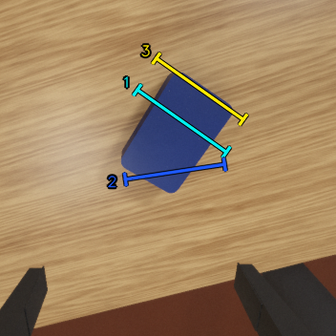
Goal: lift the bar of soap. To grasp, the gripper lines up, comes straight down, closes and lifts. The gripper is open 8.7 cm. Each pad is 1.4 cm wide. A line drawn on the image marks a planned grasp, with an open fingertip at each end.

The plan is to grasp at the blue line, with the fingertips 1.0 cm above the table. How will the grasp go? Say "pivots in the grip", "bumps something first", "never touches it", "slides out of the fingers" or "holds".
slides out of the fingers
